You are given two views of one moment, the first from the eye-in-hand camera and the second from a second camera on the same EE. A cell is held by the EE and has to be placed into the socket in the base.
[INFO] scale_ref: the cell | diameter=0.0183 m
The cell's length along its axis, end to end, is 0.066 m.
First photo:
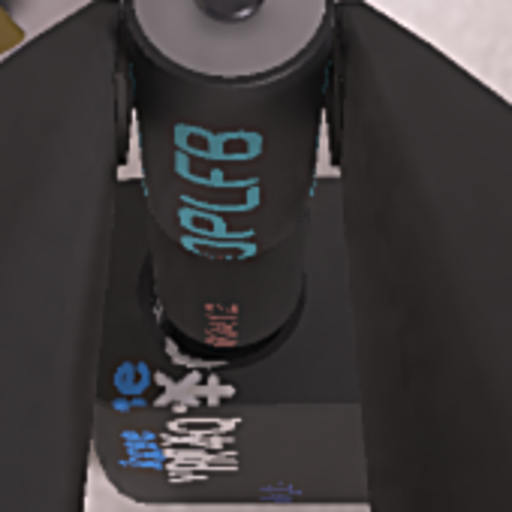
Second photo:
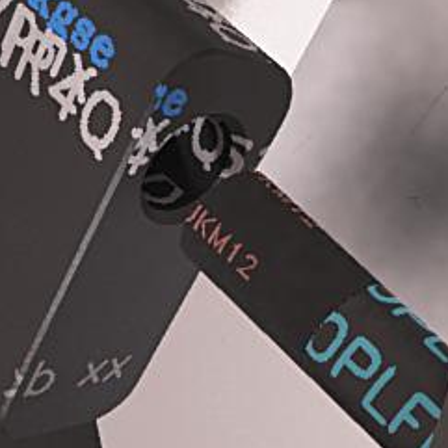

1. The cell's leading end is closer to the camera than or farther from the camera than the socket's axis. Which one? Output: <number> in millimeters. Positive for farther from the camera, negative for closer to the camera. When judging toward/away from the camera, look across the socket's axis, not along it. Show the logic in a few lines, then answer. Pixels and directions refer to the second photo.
The second photo: tip at (224, 215), socket at (195, 171)
The first photo: tip at (228, 276), socket at (221, 287)
Let g be the gap along the axis, d the offset away from the second photo's camera, and s the offset downward in the second photo
s ≈ 2.1 mm
In the second photo it looks 7.7 mm out along the axis: 0.84 g + 0.54 d = 7.7
In the first photo it looks 1.3 mm out along the axis: 0.36 g + 0.82 d - 0.45 s = 1.3
Solving: g = 10.3 mm, d = -1.8 mm
=> -1.8

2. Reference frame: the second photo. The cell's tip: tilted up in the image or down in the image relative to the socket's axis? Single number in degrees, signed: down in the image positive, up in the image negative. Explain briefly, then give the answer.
Tip at (224, 215)
30 mm back along its center line: (353, 337)
If it were straight, that would be at (355, 333)
The difference has a component of 4.4 px down in the image
At about 6.43 px/mm, that's 4.4 / 6.43 = 0.7 mm
Its rear end leans asin(0.7 / 30) = 1° that way, so its tip points up in the image
=> -1

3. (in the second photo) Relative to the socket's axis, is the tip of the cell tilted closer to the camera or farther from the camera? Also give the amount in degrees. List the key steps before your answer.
If it were straight, the cell would be seen about 60° from end-on
It's seen about 61° from end-on
Its rear end leans 61 - 60 = 1° farther from the camera, so its tip points closer to the camera
=> Closer, 1 deg

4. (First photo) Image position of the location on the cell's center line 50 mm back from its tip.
(229, 78)

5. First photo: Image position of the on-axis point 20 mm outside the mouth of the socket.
(217, 226)

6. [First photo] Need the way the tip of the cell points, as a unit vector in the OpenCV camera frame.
[-0.01, 0.52, 0.85]

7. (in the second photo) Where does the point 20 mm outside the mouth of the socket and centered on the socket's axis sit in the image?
(278, 246)

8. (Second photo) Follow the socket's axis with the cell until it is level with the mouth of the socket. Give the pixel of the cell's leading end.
(181, 176)

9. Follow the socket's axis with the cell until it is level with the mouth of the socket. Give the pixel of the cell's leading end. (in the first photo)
(230, 306)

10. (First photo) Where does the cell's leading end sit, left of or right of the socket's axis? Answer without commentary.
Right
